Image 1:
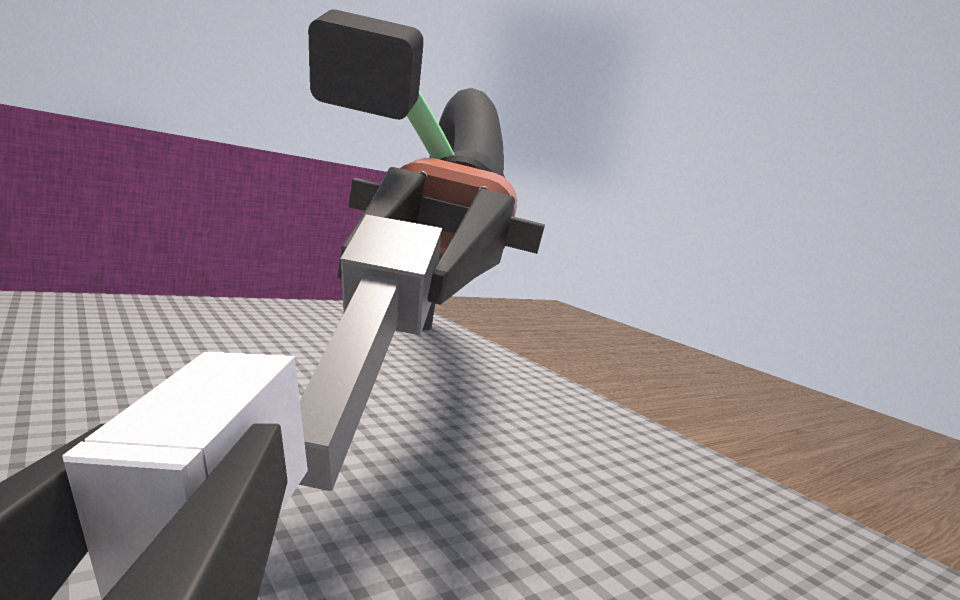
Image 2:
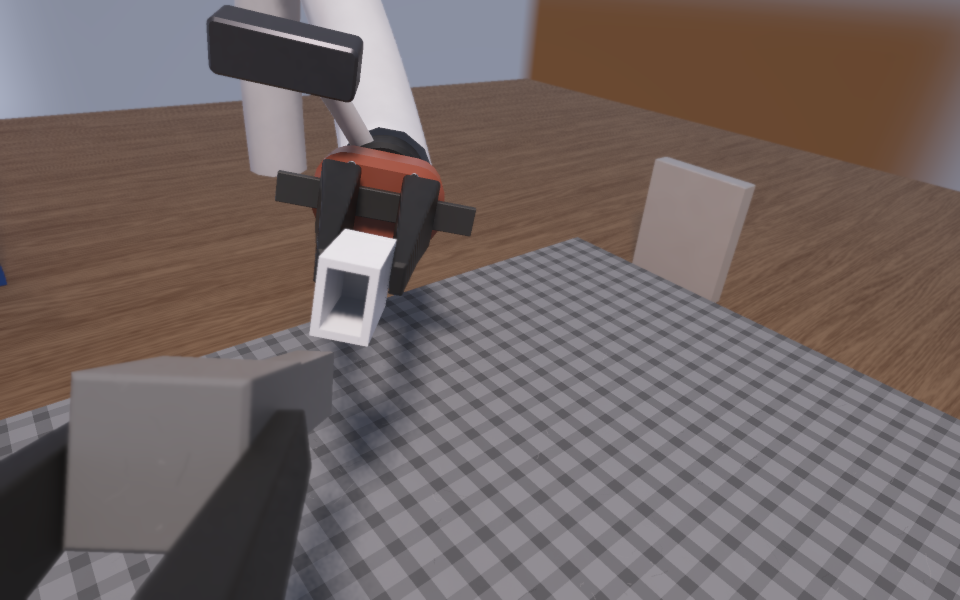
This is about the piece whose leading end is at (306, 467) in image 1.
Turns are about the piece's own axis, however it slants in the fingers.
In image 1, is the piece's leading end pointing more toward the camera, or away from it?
toward
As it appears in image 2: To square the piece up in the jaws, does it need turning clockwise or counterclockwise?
counterclockwise
